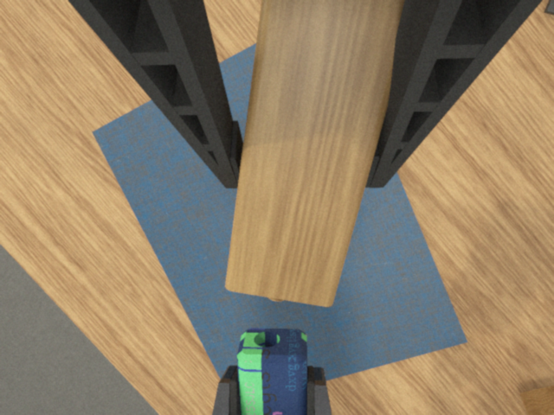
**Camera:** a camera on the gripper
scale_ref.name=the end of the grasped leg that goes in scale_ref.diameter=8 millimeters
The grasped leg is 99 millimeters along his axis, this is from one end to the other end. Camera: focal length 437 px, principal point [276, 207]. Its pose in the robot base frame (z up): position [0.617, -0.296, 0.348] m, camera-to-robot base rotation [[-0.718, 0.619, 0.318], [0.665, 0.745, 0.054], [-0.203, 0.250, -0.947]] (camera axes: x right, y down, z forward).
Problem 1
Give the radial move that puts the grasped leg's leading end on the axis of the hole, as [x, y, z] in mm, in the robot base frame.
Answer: [2.6, -2.3, 0.9]
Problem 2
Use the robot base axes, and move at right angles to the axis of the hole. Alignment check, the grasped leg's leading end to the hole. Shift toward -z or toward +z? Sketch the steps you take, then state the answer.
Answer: Move to the right ≈ -3.6 mm, along [-0.73, 0.64, -0.23]
Move further from the camera ≈ 0.0 mm, along [0.12, -0.21, -0.97]
z: -3.6 × -0.23 + 0.0 × -0.97 = 0.8 mm
Answer: +z
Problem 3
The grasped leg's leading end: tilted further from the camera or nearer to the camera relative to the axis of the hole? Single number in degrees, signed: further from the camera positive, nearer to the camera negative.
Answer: 12
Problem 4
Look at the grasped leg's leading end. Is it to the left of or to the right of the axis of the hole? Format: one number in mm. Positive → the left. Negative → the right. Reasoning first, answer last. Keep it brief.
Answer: Leading end at [276, 293], hole at [266, 339]
Gap along the axis ≈ 17.0 mm
Pushed straight in, it lands at [277, 338]
Its miss has a component of 10.8 px to the right
Scale that way ≈ 3.0 px/mm
Offset = 10.8 / 3.0 = 3.6 mm
Answer: -3.6
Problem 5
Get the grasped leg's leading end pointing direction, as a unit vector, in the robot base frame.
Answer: [0.79, 0.56, -0.22]
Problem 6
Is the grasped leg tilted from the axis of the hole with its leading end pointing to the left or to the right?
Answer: left
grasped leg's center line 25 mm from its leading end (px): [289, 228]
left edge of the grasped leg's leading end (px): [264, 292]
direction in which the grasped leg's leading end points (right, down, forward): [-0.15, 0.86, 0.49]
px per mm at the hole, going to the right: 3.0
